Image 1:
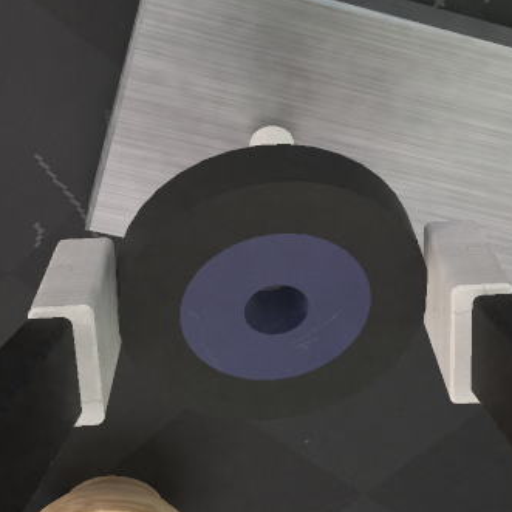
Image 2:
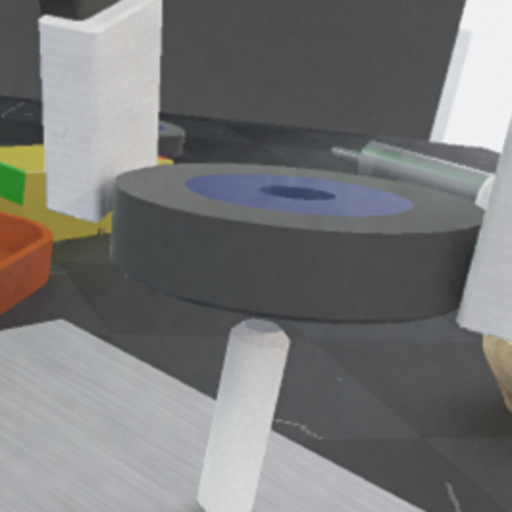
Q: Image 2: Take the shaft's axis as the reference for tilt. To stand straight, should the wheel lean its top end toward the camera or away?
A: toward

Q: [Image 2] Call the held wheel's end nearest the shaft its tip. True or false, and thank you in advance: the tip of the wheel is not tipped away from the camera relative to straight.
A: True

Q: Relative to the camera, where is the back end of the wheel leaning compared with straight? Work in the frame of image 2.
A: Away from the camera

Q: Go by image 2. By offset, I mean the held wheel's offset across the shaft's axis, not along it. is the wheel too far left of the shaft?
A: no

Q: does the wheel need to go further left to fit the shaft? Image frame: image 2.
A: yes

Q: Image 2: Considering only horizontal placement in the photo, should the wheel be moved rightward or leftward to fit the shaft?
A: It should be moved leftward.

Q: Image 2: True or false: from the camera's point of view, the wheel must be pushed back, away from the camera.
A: True

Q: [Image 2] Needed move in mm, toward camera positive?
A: -0.8 mm

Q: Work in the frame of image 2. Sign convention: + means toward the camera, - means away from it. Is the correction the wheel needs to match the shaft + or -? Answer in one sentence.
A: The correction is -.

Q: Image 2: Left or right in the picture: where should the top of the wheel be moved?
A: Right

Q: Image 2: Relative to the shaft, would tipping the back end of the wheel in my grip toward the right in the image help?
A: Yes

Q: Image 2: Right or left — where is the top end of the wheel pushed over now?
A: It is pushed over to the left.
